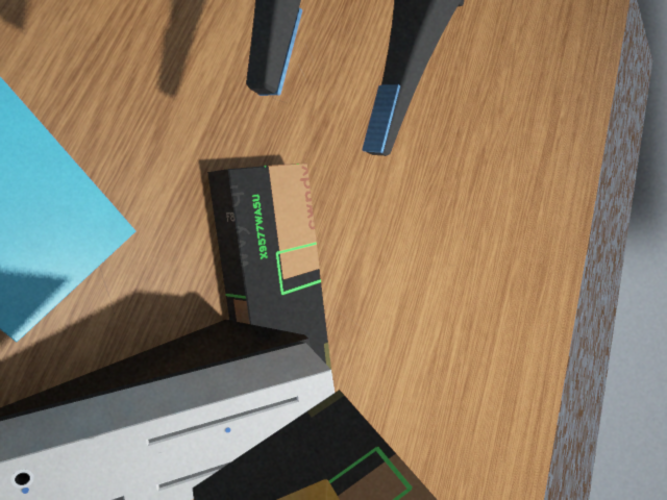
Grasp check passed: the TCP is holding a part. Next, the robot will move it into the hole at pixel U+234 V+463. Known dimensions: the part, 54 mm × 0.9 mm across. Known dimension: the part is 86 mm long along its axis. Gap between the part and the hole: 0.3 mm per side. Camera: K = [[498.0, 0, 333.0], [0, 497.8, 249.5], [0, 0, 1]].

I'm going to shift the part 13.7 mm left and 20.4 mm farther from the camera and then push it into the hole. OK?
No. Roll the part 19 degrees clockwise, as seen from its rear end. Then make that move, and guide it straight in.
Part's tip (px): (269,437)
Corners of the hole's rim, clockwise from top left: (160,484), (301,440), (302,443), (161,488)
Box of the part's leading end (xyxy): [196, 391, 336, 486]
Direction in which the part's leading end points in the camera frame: [-0.33, -0.12, 0.94]
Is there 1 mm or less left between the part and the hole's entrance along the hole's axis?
No
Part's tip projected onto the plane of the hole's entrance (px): (253,401)
